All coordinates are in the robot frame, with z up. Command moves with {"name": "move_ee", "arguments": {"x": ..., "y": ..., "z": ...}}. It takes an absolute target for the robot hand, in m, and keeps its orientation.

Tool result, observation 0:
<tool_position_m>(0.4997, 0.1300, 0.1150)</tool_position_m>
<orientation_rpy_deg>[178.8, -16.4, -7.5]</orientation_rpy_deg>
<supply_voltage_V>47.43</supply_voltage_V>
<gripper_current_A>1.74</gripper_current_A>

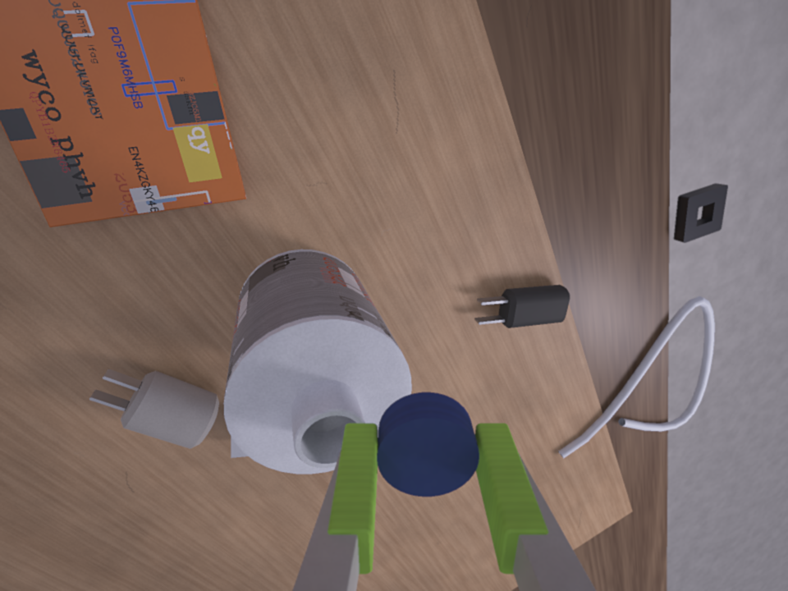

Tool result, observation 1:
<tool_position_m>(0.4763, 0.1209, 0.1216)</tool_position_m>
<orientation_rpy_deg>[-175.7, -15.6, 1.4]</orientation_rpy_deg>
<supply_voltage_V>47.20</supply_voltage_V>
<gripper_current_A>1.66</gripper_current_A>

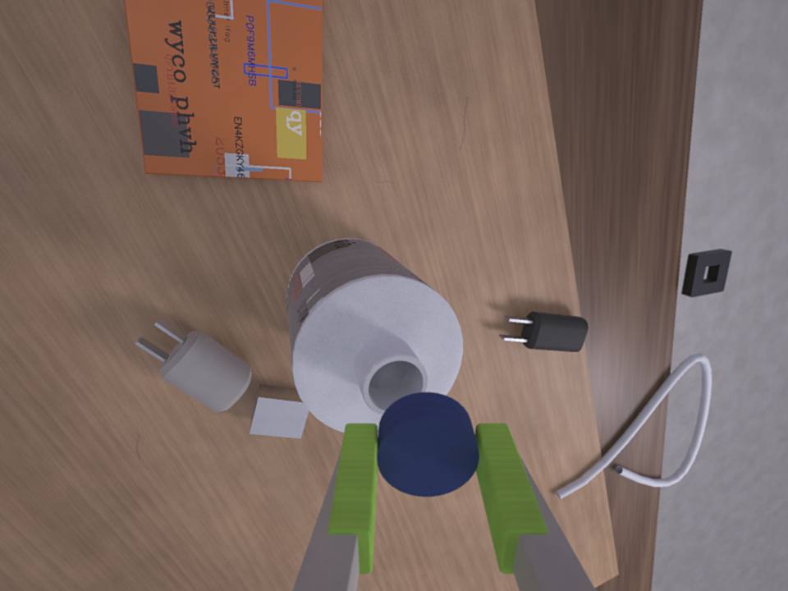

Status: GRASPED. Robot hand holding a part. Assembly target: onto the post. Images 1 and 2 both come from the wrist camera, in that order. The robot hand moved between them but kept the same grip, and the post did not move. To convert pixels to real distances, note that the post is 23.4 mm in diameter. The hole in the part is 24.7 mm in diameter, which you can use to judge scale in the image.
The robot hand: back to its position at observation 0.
{"name": "move_ee", "arguments": {"x": 0.4997, "y": 0.1300, "z": 0.1150}}
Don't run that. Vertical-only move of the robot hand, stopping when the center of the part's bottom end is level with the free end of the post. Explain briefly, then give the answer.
Now at (0.4763, 0.1209, 0.1216)
Move by (0.0000, 0.0000, -0.0176)
x: 0.4763 + 0.0000 = 0.4763
y: 0.1209 + 0.0000 = 0.1209
z: 0.1216 - 0.0176 = 0.1040
Answer: {"name": "move_ee", "arguments": {"x": 0.4763, "y": 0.1209, "z": 0.1040}}
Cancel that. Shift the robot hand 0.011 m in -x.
{"name": "move_ee", "arguments": {"x": 0.4653, "y": 0.1209, "z": 0.1216}}
